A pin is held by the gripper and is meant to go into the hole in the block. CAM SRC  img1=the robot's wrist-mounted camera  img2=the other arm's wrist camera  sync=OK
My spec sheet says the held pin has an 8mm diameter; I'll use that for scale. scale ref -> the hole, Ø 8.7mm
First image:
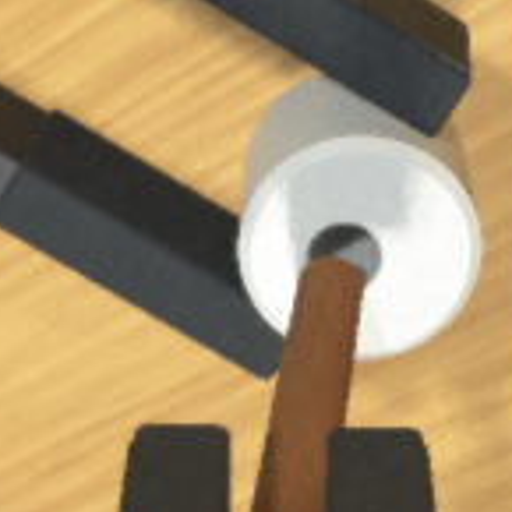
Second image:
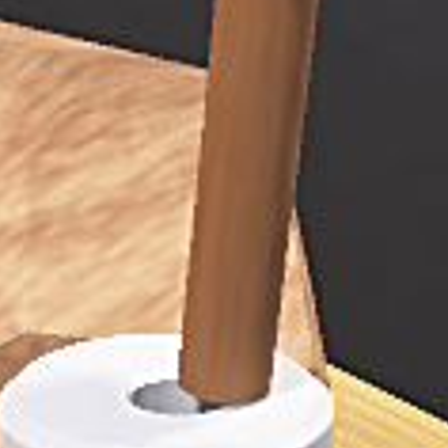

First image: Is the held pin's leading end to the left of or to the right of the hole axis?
left
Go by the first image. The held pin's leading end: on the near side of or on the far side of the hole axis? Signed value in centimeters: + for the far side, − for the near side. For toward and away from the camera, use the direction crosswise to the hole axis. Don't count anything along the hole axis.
0.3
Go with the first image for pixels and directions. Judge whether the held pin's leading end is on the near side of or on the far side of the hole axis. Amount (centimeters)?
far side, 0.3 cm
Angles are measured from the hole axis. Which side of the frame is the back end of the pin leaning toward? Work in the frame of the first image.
Left
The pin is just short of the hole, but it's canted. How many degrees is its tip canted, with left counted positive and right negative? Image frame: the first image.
-5.4°
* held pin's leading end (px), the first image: [330, 286]
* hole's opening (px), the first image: [345, 258]
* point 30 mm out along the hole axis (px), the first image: [350, 372]
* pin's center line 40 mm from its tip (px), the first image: [299, 465]
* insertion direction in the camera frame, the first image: [-0.02, -0.41, 0.91]
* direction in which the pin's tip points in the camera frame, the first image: [0.07, -0.46, 0.89]
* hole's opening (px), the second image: [180, 393]
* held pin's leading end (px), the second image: [223, 383]
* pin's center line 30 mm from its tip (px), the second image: [262, 40]
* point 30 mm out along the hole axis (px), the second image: [181, 45]
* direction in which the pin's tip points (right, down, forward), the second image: [-0.09, 0.92, 0.39]
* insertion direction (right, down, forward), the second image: [0.00, 0.94, 0.35]
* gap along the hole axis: 0.1 cm
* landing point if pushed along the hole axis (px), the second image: [223, 392]
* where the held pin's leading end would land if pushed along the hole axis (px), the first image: [330, 283]
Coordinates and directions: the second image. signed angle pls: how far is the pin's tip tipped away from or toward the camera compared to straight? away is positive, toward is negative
+2.8°
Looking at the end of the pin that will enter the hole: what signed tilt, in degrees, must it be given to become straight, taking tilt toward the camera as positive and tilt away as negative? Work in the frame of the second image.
2.8°
